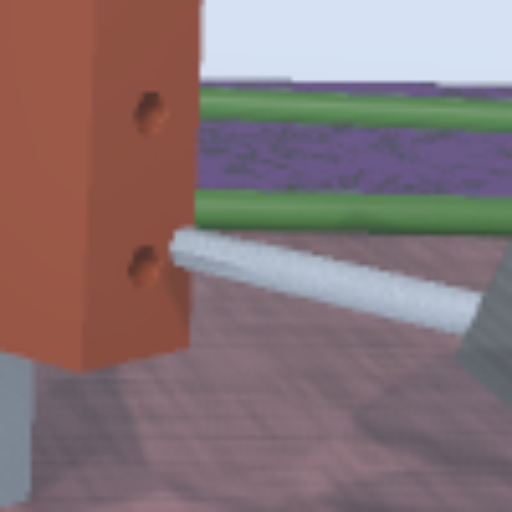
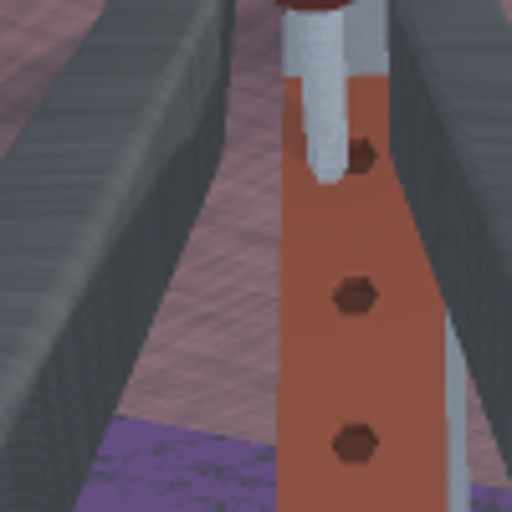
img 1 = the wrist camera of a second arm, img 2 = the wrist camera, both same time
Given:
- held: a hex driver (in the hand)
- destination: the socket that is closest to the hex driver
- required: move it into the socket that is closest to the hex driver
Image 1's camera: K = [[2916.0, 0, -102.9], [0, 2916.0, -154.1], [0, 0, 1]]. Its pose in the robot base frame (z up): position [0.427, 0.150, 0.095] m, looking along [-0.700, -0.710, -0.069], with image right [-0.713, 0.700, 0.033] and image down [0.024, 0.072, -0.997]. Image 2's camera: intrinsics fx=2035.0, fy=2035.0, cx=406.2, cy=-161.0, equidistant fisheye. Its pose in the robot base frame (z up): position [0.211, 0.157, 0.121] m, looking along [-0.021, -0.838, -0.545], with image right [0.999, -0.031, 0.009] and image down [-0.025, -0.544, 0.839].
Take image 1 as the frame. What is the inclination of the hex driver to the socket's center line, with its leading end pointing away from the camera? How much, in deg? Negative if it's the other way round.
2
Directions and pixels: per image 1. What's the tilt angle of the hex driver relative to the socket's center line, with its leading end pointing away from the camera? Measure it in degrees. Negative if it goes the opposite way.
2
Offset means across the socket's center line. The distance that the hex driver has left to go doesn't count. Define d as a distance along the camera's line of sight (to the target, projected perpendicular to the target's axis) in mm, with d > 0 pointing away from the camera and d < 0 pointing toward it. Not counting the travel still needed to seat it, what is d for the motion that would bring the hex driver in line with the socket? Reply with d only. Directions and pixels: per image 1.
-1.8
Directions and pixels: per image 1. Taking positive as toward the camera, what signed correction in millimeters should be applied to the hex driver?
+1.8 mm
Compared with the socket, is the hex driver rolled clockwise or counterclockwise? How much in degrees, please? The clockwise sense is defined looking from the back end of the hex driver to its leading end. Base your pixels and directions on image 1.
Hard to tell from this view: probably between 17° clockwise and 14° counterclockwise. I'd look again from closer, or from another side.
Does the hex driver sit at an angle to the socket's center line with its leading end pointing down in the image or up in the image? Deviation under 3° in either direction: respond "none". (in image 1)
none
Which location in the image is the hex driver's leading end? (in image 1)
(181, 246)
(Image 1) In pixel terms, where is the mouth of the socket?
(144, 268)
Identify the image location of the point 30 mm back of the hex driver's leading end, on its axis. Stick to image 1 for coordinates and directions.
(415, 301)
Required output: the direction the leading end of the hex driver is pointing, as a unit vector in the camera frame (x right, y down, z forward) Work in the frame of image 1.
[-0.67, -0.07, 0.74]
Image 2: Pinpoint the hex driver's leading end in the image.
(328, 166)
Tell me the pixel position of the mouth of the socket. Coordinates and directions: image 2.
(354, 155)
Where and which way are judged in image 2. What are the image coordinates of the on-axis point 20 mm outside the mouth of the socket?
(343, 72)
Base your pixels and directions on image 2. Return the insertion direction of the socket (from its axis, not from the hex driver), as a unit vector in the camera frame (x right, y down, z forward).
[0.03, 0.54, 0.84]
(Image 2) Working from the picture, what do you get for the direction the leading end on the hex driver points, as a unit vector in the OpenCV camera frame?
[-0.01, 0.55, 0.84]
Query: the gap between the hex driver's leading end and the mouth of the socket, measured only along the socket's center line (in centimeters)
0.27 cm
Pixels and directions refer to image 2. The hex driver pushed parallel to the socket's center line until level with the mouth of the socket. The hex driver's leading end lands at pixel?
(330, 176)
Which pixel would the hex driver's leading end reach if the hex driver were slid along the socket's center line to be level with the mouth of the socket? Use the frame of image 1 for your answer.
(161, 241)
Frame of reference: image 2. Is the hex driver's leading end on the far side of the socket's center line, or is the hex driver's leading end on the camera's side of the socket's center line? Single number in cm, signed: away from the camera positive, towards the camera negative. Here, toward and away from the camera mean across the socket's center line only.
-0.21
